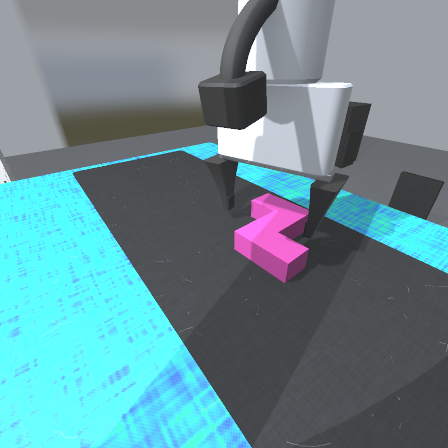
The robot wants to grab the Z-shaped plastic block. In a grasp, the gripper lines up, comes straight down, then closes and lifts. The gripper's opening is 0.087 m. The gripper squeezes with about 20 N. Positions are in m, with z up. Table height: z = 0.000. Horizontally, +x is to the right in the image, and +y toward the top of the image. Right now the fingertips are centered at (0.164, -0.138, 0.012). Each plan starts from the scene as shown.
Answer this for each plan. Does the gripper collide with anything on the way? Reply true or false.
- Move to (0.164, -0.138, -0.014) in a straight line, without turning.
true
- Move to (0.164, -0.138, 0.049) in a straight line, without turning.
false
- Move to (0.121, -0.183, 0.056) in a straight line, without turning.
false
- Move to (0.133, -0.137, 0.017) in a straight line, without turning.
true
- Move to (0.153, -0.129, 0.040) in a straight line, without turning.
false
